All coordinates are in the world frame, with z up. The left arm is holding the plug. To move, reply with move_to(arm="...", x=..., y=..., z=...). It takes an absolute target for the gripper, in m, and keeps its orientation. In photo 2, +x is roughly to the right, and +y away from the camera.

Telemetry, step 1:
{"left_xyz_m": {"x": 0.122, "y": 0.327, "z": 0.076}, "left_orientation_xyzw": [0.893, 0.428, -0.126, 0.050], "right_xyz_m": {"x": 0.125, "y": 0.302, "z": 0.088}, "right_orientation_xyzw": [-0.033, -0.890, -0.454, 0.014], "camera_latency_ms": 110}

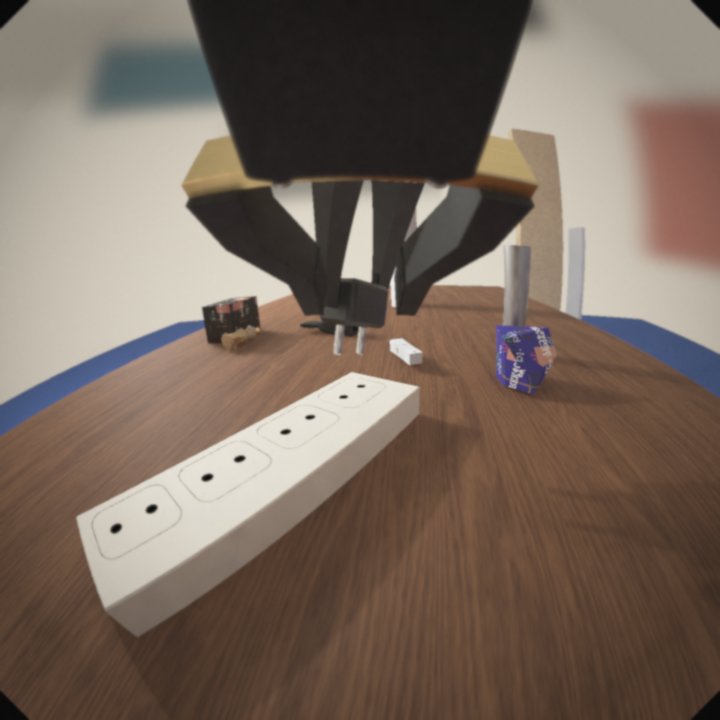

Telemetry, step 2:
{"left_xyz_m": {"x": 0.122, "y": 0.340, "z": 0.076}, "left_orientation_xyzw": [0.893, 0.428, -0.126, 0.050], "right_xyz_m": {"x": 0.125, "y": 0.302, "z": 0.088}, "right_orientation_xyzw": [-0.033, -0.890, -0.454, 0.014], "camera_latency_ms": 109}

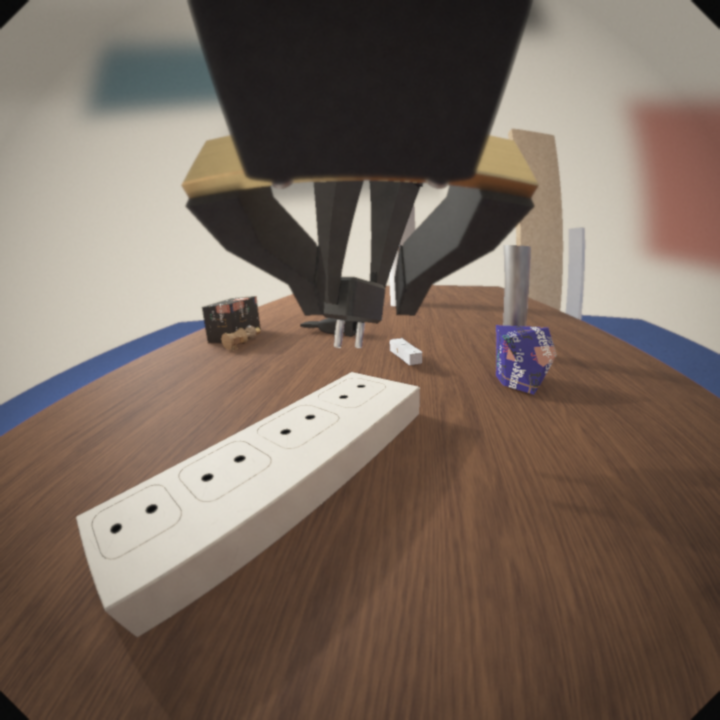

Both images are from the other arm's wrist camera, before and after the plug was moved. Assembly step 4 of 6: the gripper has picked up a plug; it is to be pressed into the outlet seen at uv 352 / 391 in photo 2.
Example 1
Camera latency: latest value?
109 ms

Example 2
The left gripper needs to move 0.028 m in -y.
move_to(arm="left", x=0.122, y=0.312, z=0.076)
